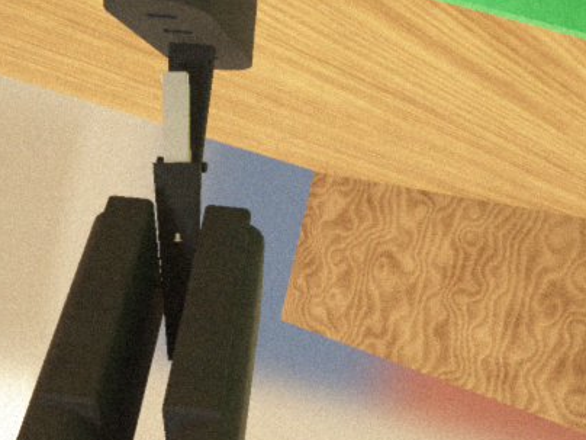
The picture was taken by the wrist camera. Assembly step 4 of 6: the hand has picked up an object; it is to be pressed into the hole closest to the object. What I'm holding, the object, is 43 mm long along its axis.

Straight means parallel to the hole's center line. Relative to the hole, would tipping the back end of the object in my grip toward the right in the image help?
No
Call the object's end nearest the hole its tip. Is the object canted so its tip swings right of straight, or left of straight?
Left
